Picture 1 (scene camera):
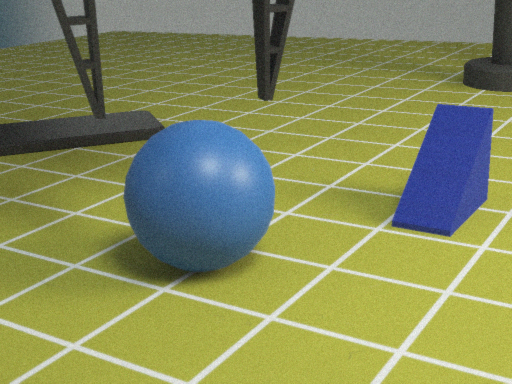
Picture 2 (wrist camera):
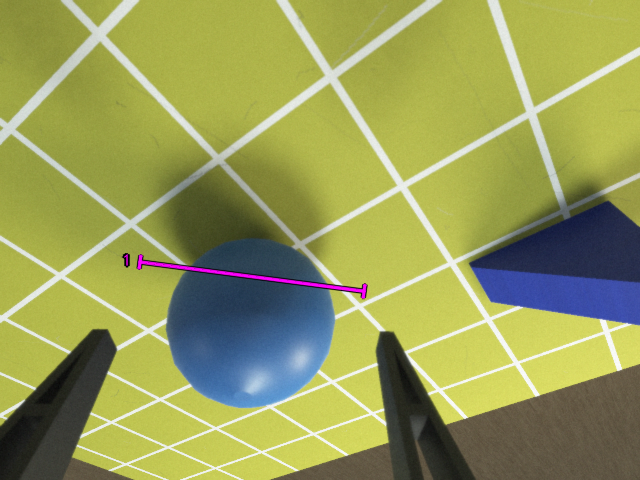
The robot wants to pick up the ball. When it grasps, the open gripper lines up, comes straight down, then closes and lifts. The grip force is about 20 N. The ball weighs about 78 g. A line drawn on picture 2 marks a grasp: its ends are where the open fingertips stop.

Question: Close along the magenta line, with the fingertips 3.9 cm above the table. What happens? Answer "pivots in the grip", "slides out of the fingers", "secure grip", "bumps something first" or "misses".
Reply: slides out of the fingers

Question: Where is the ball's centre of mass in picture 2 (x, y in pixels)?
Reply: (253, 319)
